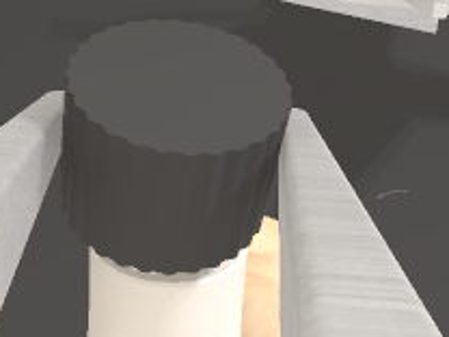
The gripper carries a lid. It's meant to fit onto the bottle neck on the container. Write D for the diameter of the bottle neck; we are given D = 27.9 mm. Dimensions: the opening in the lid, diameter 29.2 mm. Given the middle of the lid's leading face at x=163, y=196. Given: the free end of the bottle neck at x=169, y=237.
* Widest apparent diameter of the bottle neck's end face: 152 px
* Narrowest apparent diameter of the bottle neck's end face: 82 px
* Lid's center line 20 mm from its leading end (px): x=177, y=103
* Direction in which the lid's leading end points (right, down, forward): [-0.17, 0.79, 0.60]
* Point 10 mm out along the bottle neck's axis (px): x=172, y=188
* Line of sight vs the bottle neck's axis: 57°
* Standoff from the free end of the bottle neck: 0.94 cm
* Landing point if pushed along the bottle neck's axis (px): x=161, y=243

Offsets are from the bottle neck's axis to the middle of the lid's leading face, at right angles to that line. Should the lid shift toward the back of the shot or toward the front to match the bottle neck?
Toward the back

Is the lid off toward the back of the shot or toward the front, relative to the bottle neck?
Toward the front

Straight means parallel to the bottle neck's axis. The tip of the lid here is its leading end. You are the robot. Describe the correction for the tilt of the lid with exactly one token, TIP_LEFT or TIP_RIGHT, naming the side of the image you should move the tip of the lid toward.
TIP_RIGHT

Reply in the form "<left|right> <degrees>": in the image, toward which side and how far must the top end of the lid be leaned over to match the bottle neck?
left 4

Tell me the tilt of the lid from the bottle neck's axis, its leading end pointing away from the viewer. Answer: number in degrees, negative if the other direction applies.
+14

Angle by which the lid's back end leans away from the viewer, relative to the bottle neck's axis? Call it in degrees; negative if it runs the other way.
-14
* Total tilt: 14°
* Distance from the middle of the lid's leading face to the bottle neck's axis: 0.23 cm
